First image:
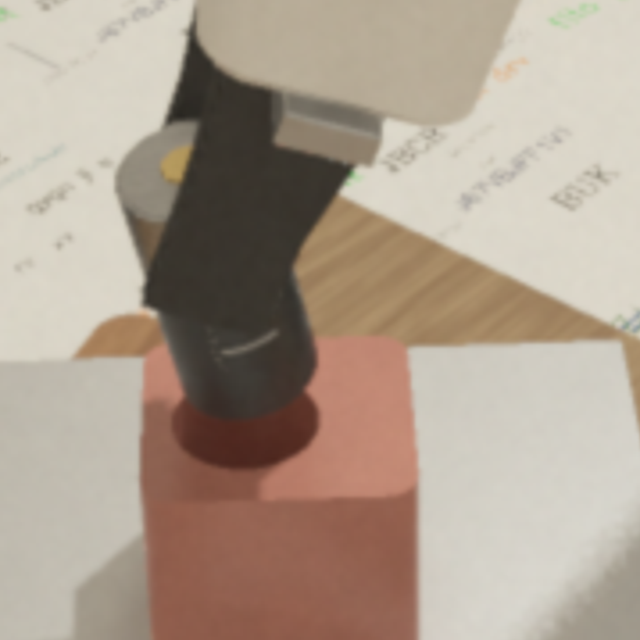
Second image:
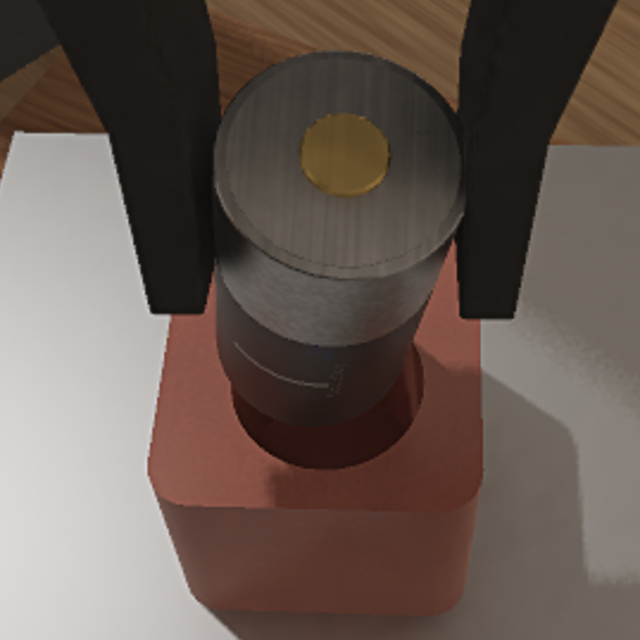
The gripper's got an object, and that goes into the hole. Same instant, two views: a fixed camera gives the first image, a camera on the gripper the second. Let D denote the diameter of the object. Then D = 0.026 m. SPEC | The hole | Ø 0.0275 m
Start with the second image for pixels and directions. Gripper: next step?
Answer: Tilt the object's upper end 5° left and 11° away from the camera, pivoting on its tip. Shift the object 2 mm right and 1 mm towards the camera. Then slide it straight in.
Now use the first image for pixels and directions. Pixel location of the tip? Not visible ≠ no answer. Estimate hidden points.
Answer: [249, 368]
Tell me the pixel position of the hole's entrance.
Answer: [245, 420]
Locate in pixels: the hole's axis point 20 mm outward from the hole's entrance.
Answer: [241, 334]
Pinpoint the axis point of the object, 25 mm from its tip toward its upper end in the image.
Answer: [219, 271]
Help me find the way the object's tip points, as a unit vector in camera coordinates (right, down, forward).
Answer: [0.22, 0.75, 0.62]
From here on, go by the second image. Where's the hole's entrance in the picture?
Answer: [327, 379]
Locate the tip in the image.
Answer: [312, 333]
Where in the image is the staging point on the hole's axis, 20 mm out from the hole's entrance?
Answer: [322, 304]
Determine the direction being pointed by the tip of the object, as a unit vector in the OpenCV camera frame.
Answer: [-0.11, 0.45, 0.88]
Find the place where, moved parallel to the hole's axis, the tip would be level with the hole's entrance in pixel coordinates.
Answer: [315, 372]
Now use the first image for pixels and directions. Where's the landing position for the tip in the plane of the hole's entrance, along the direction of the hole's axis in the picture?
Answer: [251, 414]
